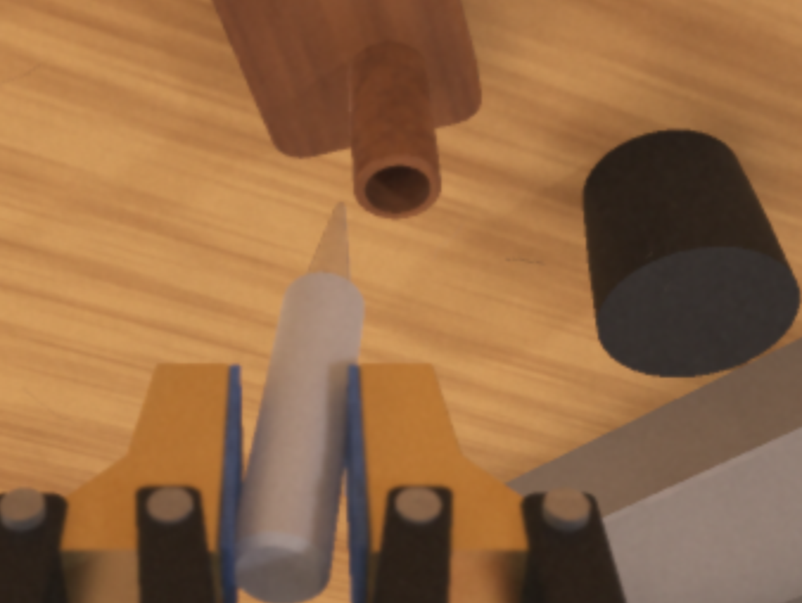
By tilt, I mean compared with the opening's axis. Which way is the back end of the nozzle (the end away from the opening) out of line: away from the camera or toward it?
Toward it
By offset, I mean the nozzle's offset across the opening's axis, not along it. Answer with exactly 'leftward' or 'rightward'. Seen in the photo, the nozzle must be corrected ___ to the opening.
rightward
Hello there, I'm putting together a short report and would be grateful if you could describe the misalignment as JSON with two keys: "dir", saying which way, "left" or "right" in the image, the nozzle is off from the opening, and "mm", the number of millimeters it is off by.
{"dir": "left", "mm": 9}
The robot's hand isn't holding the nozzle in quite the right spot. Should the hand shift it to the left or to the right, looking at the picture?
It should shift it to the right.
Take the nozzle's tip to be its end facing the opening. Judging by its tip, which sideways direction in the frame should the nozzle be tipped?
Left
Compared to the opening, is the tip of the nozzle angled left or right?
Right.
